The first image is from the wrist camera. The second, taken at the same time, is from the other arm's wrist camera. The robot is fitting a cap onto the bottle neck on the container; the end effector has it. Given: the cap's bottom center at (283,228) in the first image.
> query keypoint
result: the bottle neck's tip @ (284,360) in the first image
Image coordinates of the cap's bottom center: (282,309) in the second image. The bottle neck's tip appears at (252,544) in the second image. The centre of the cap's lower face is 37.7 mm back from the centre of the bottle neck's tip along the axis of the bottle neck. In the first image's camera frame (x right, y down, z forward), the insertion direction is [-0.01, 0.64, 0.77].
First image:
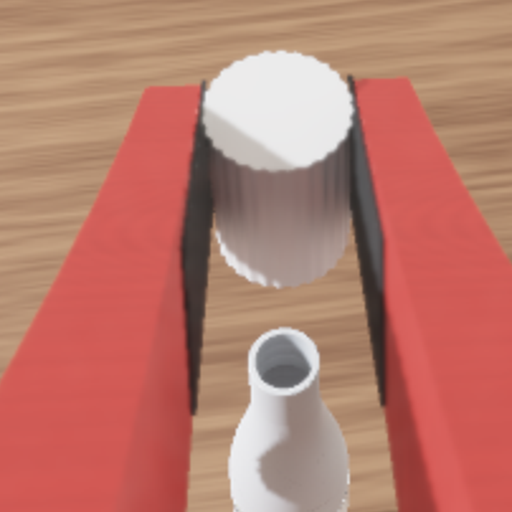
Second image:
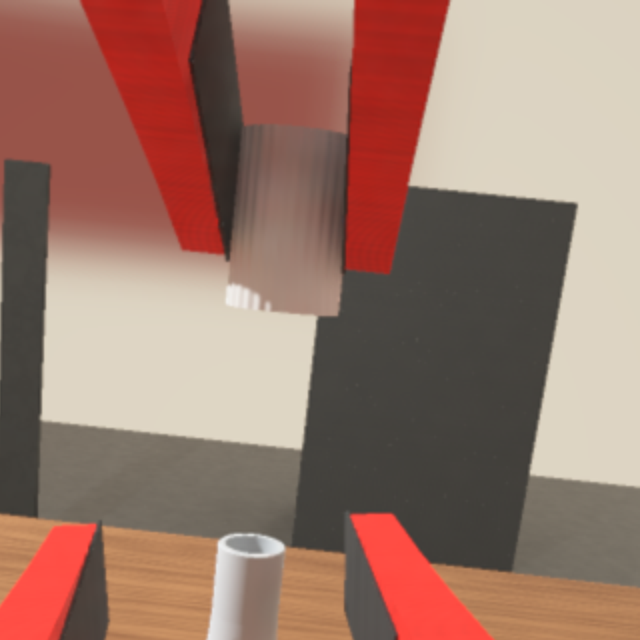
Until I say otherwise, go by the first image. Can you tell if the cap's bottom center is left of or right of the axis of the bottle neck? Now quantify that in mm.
right, 0.8 mm
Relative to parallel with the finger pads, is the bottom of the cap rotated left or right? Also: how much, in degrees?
right, 0.7°
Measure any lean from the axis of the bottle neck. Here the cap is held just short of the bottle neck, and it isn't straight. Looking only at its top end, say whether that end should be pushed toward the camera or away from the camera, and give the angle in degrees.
Toward the camera, 1.5°
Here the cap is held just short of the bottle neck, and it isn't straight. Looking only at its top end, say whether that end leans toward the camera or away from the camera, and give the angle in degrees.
Away from the camera, 1.5°
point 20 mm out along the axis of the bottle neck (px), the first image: (280,299)
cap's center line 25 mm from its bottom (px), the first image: (277,110)
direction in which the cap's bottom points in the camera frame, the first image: [0.00, 0.66, 0.75]
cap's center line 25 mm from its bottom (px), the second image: (299,136)
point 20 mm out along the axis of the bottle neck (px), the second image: (264,423)
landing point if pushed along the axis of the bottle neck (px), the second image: (257,543)
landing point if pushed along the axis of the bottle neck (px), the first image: (289,355)
